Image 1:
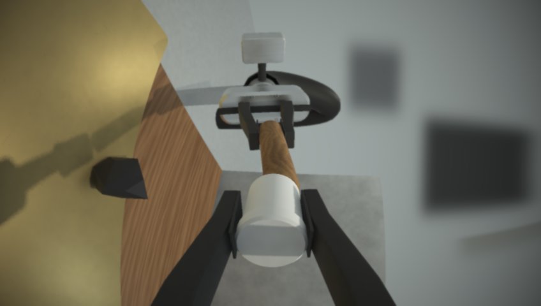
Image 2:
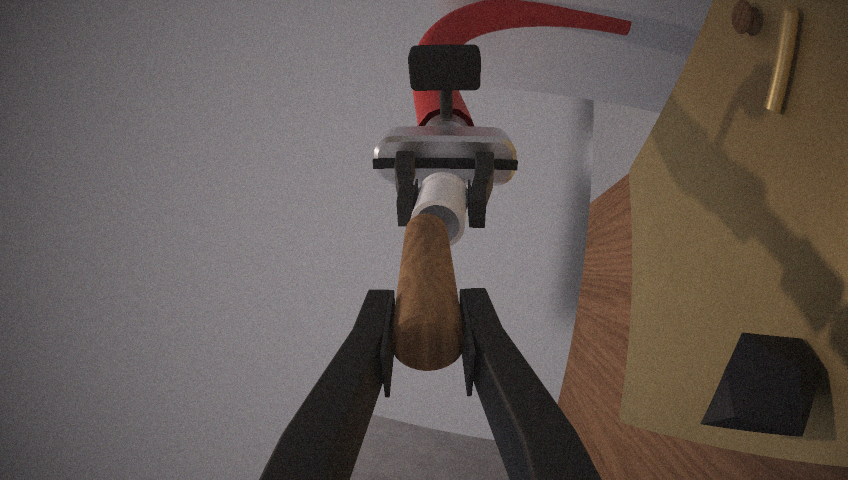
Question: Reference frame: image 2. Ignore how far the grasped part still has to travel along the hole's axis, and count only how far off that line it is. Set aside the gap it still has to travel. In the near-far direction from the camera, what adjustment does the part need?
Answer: Move it nearer the camera.

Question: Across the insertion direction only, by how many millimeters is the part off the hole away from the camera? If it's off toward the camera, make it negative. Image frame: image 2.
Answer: +2 mm

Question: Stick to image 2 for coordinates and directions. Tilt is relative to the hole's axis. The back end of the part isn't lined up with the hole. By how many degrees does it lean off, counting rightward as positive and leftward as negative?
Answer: +5.7°

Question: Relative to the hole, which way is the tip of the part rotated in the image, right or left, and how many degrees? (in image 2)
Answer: Left, 5.7 degrees

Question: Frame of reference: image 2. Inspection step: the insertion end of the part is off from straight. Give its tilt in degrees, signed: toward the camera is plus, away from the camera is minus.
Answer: -9.2°

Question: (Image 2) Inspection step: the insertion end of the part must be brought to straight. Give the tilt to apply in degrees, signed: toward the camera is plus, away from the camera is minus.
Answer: 9.2°

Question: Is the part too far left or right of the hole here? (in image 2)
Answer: left

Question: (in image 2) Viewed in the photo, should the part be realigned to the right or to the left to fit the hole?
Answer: Right
